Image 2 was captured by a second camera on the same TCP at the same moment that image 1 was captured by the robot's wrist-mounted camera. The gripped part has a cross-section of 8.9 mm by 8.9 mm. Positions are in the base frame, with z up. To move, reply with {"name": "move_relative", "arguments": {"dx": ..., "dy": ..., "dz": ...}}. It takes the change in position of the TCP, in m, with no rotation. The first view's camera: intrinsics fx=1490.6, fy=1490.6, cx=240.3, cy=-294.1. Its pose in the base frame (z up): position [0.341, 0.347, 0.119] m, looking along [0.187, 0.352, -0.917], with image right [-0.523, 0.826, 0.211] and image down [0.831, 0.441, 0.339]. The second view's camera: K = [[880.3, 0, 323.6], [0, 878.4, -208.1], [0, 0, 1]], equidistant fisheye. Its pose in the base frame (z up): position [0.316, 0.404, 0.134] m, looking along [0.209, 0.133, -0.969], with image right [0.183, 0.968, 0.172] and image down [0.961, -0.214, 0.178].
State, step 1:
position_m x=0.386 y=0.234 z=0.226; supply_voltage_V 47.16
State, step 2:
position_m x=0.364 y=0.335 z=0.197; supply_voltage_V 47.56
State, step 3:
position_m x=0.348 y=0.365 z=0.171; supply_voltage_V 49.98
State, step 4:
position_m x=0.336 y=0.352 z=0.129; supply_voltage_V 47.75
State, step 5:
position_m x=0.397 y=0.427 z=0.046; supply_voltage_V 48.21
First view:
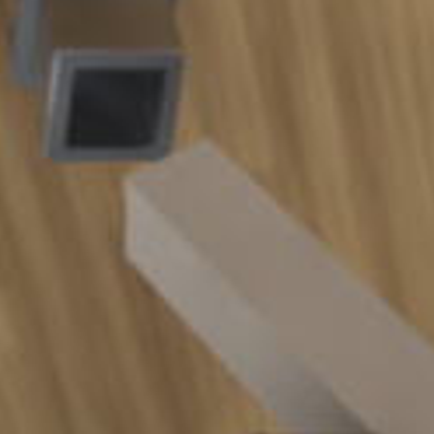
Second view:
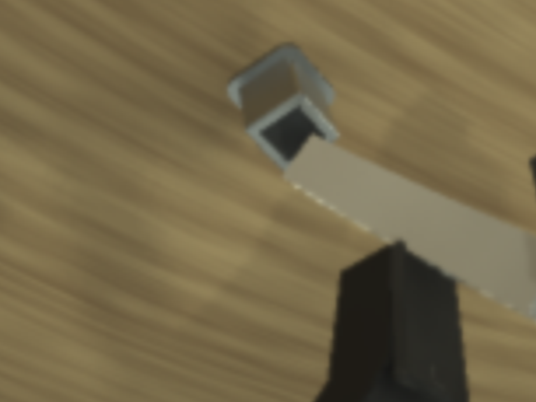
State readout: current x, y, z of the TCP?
x=0.397 y=0.427 z=0.046
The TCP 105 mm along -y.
{"name": "move_relative", "arguments": {"dx": 0.000, "dy": -0.105, "dz": 0.000}}
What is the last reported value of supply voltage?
48.21 V
